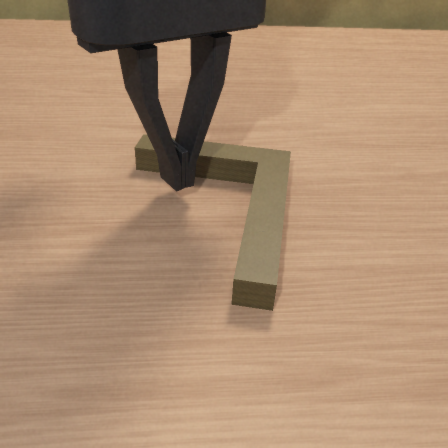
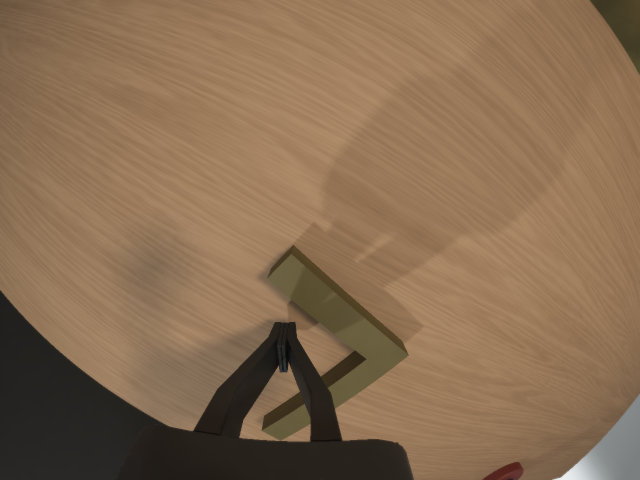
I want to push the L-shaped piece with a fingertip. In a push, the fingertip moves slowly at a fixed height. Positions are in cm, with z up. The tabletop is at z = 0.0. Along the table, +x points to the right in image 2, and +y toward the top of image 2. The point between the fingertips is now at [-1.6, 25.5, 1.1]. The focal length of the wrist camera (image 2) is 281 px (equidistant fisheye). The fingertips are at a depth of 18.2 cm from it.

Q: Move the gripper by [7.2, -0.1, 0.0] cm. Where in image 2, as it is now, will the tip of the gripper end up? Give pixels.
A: [390, 334]

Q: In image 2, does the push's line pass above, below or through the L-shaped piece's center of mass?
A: Above it

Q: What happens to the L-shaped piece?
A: It slides, and turns clockwise by about 30° (seen from above).
